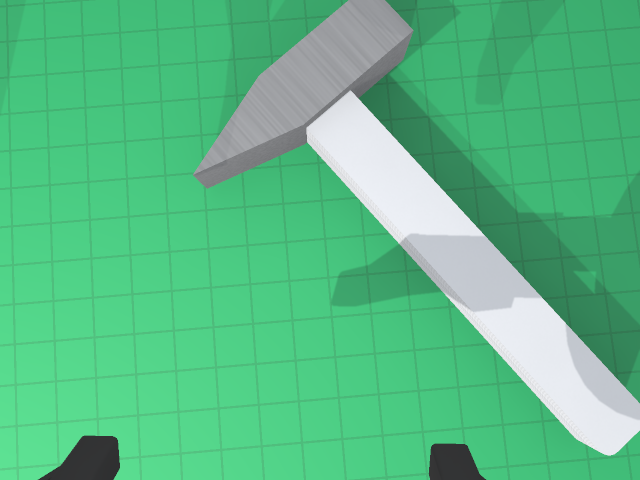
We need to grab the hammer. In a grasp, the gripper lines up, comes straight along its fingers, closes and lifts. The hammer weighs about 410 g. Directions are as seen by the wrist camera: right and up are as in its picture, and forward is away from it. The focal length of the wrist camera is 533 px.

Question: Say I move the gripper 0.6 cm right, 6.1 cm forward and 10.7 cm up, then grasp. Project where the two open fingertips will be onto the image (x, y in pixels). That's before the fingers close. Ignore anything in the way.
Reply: [199, 93] and [412, 97]

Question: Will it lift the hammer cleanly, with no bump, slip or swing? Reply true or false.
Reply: false

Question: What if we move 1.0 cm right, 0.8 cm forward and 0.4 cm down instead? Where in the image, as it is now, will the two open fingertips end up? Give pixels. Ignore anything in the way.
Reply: [167, 457] and [460, 464]

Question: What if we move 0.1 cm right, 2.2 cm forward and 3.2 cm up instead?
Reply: [150, 312] and [416, 318]

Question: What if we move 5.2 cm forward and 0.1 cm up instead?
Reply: [175, 391] and [399, 396]

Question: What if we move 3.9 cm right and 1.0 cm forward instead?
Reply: [276, 438] and [564, 444]

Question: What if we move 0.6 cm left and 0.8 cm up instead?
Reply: [95, 421] and [405, 428]

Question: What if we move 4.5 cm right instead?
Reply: [298, 452] and [607, 459]
